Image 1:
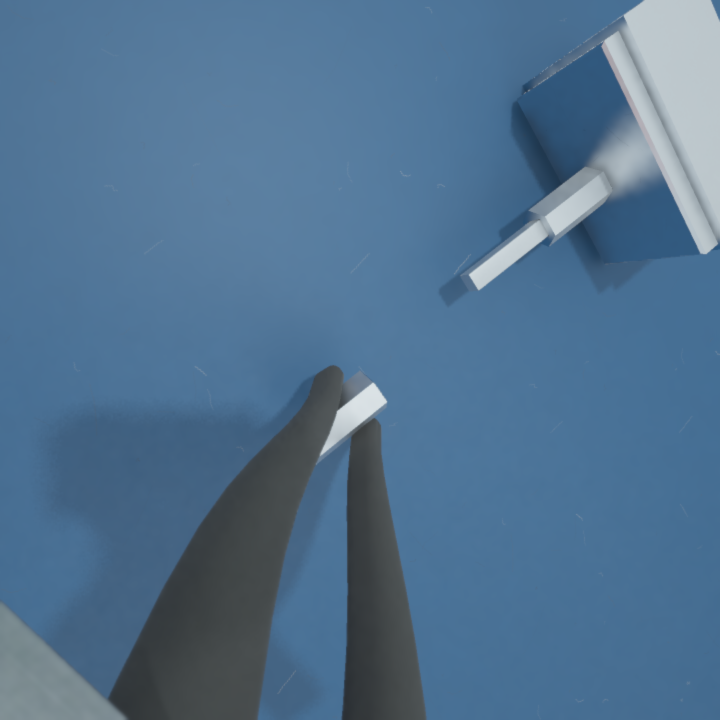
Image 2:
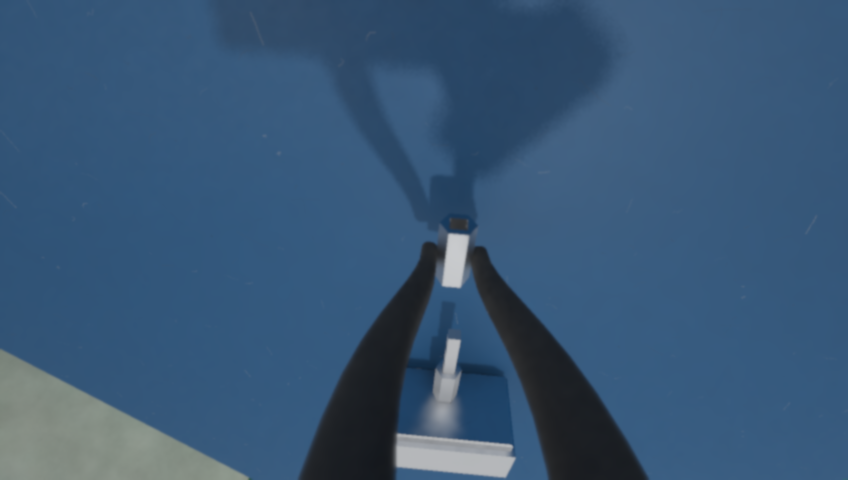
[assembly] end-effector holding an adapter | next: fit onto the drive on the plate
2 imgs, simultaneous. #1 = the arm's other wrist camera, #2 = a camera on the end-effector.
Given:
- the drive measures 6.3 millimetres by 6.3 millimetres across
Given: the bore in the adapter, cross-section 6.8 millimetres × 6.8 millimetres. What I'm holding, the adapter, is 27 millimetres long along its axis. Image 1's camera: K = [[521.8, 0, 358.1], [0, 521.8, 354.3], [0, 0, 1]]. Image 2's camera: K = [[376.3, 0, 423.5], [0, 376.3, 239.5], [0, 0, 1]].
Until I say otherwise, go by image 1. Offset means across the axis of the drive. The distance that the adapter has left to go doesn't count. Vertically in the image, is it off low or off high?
Low

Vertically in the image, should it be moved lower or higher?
Higher

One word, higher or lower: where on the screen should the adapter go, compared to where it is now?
higher

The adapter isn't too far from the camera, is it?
No, it isn't.
